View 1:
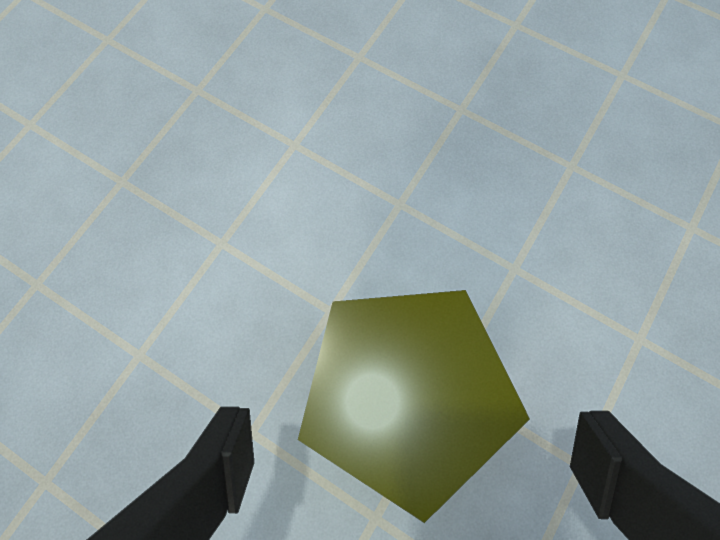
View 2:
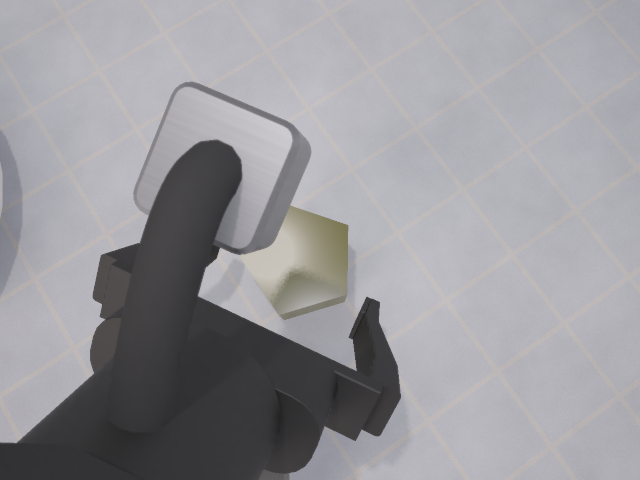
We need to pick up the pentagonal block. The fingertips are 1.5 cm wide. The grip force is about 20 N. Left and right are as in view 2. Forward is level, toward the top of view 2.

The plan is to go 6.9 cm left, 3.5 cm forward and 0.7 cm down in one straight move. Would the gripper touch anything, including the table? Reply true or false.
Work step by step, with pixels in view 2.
Path of the gripper's tip: [289, 276] to [150, 208]
Height above the table: 3.9 cm to 3.2 cm
After 1.6 cm, a finger hits the pentagonal block at [326, 300].
Answer: true
